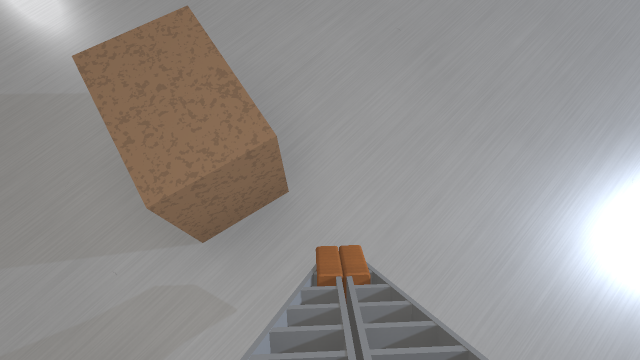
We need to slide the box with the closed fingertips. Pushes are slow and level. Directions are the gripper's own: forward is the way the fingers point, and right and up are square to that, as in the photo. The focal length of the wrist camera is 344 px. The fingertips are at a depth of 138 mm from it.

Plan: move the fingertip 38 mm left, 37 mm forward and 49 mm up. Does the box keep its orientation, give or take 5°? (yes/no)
no

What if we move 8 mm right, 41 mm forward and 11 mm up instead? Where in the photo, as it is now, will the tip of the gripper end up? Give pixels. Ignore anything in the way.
[346, 205]
